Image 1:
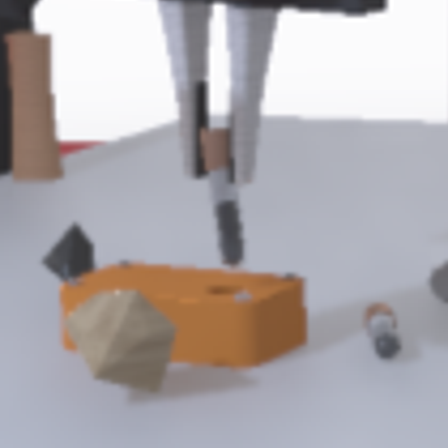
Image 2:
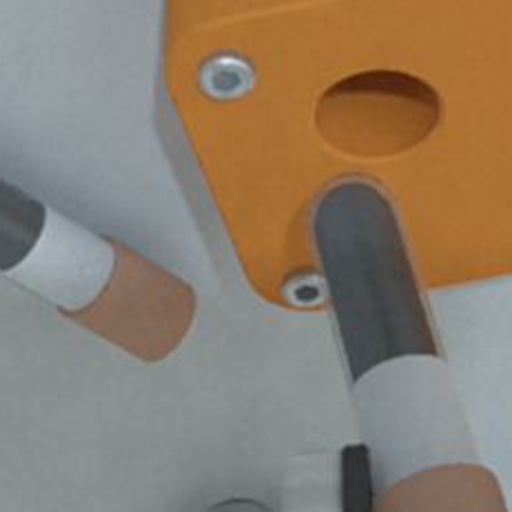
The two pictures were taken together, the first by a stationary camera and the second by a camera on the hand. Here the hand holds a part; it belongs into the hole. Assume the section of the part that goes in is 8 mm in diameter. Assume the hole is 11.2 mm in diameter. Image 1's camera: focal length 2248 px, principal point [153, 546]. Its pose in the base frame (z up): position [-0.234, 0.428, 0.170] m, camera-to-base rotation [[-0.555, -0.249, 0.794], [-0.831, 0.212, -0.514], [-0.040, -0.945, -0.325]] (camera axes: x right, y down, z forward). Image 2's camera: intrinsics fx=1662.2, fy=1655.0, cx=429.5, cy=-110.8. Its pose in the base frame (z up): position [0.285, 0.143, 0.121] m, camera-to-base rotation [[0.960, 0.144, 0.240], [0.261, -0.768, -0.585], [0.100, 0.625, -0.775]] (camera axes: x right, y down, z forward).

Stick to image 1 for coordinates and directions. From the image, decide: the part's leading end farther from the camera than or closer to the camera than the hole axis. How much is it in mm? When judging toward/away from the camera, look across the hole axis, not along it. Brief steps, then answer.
Image 1: tip at [234, 267], hole at [226, 289]
Image 2: tip at [343, 184], hole at [377, 118]
Let g be the gap along the axis, d the offset away from image 1's camera, and s the offset to the right in image 1
s ≈ 2.8 mm
In image 1 it looks 6.6 mm out along the axis: 0.98 g + 0.22 d = 6.6
In image 2 it looks -3.5 mm across the axis (right is positive): 0.6 d - 0.8 s = -3.5
Solving: g = 7.2 mm, d = -2.1 mm
Answer: Closer, 2.1 mm
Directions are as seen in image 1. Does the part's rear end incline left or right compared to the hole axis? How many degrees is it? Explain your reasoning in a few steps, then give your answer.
Tip at [234, 267]
30 mm back along its center line: [221, 168]
If it were straight, that would be at [231, 168]
The difference has a component of 10.6 px left
At about 3.34 px/mm, that's 10.6 / 3.34 = 3.2 mm
Its rear end leans asin(3.2 / 30) = 6° that way, so its tip points right
Answer: Left, 6°
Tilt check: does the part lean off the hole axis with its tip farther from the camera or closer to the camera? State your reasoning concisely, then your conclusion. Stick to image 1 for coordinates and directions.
If it were straight, the part would be seen about 78° from end-on
It's seen about 85° from end-on
Its rear end leans 85 - 78 = 7° farther from the camera, so its tip points closer to the camera
Answer: Closer
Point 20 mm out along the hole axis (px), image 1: [224, 225]
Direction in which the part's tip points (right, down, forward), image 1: [0.14, 0.97, 0.20]
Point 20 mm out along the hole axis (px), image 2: [396, 302]
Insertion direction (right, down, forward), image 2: [-0.10, -0.62, 0.77]
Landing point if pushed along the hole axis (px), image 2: [338, 122]
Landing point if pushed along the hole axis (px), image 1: [235, 291]
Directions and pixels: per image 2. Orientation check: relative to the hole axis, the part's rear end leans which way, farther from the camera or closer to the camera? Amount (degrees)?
Farther, 2°
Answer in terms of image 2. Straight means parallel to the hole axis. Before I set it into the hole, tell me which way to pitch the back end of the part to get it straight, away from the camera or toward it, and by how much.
Toward the camera by 2°
